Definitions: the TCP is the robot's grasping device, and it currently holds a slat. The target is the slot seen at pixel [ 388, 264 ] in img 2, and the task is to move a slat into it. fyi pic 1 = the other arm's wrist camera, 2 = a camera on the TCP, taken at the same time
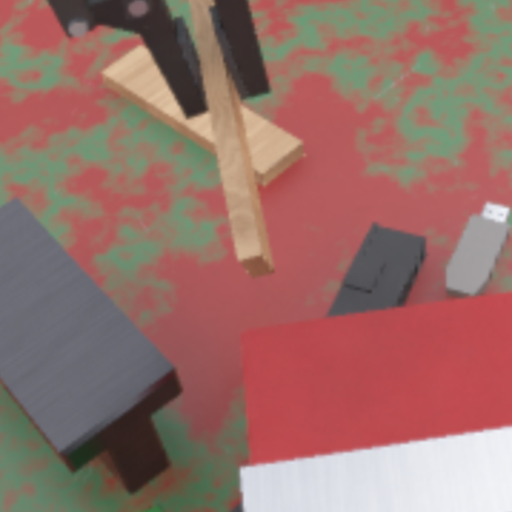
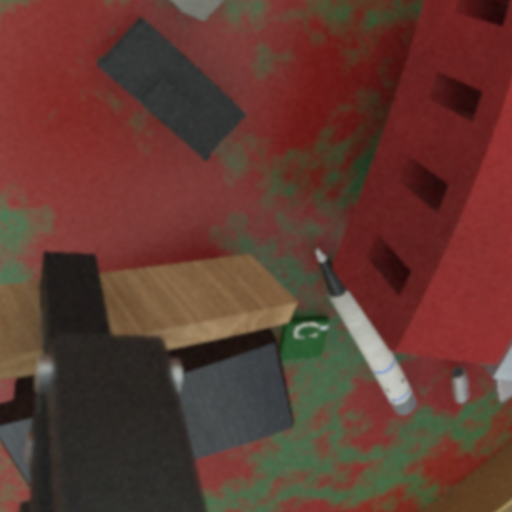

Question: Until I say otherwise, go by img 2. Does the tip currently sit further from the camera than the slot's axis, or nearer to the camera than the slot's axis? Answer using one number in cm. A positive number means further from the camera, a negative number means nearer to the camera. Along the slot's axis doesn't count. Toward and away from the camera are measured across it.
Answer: +0.22

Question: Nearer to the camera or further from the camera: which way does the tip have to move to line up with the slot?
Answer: nearer

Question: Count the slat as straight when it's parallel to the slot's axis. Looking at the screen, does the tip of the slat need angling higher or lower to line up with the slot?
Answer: Lower

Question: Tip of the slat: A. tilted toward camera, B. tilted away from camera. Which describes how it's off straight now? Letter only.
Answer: B

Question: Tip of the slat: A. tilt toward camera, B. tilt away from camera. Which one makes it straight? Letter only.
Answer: A

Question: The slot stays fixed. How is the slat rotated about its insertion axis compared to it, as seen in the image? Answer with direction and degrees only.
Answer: clockwise 5.7 degrees

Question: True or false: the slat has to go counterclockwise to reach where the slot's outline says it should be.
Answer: True.

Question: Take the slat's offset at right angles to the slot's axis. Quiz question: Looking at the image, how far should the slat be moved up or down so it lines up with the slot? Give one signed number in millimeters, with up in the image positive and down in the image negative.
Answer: +10.9 mm

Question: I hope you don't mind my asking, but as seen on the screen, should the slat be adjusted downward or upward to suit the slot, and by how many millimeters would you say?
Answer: Upward, 10.9 mm

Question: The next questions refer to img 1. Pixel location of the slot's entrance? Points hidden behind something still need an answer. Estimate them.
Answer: (313, 367)

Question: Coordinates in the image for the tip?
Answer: (257, 267)

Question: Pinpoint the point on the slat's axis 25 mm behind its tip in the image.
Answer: (238, 174)

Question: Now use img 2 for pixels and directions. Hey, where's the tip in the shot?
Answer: (269, 287)

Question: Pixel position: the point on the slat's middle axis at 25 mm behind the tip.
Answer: (184, 302)

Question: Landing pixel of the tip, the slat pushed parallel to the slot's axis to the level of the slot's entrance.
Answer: (374, 306)

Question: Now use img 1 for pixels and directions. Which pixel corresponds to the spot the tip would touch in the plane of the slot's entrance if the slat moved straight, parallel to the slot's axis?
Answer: (266, 367)
